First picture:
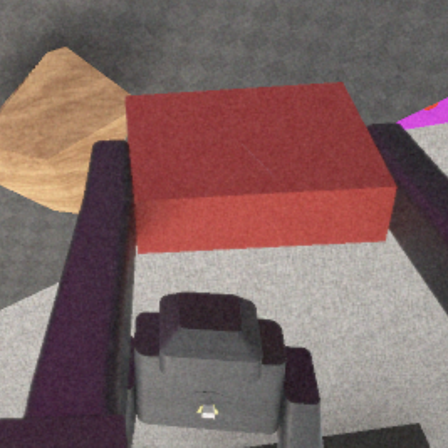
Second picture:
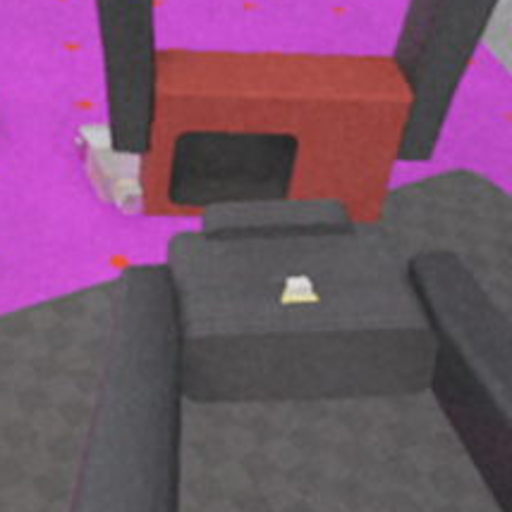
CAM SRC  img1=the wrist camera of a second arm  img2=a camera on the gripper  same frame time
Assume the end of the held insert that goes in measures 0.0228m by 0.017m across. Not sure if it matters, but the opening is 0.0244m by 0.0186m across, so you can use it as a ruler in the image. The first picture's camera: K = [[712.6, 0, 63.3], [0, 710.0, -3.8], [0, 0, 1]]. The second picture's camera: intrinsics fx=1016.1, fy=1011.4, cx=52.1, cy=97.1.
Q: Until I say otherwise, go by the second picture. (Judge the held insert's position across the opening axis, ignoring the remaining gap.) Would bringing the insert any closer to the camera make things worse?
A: Yes

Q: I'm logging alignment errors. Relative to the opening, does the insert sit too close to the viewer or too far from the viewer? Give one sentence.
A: It sits too close to the viewer.

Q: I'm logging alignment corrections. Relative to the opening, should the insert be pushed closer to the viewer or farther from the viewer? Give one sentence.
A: It should be pushed farther from the viewer.

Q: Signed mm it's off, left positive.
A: -3.3 mm

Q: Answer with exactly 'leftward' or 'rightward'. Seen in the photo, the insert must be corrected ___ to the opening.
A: leftward

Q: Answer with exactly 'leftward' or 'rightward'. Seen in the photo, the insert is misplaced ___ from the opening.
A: rightward

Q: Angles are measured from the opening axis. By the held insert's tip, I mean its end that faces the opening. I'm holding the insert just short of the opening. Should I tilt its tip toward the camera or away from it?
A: Toward the camera.

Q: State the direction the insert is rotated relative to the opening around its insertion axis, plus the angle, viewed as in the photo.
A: counterclockwise, 6.1°

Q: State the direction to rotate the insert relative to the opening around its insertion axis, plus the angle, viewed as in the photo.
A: clockwise, 6.1°

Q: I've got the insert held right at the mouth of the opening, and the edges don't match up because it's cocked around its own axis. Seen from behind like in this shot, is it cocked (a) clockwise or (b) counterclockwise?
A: b
